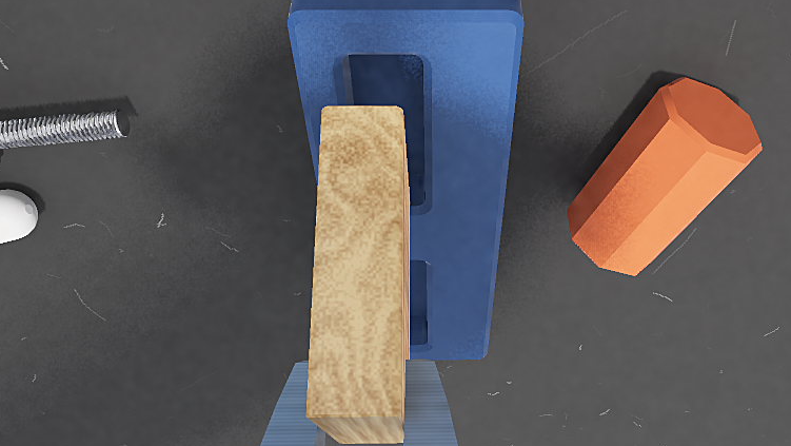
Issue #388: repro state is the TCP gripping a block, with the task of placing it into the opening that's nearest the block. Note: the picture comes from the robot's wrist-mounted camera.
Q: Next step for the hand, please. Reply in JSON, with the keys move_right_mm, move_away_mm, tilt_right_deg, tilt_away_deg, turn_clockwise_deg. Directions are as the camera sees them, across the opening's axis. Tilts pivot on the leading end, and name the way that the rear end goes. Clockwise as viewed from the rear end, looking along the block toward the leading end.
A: {"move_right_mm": 2.7, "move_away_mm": 2.1, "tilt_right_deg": -2, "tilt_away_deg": -19, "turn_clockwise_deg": 0}
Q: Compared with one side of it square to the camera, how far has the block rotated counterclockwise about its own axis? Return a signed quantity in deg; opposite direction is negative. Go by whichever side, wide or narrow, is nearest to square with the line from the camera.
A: 5
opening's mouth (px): [387, 143]
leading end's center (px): [371, 160]
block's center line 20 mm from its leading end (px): [368, 268]
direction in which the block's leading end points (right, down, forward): [-0.01, -0.94, 0.33]
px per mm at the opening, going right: 5.5
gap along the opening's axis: 7 mm
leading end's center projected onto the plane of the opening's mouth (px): [373, 133]
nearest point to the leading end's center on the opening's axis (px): [386, 170]
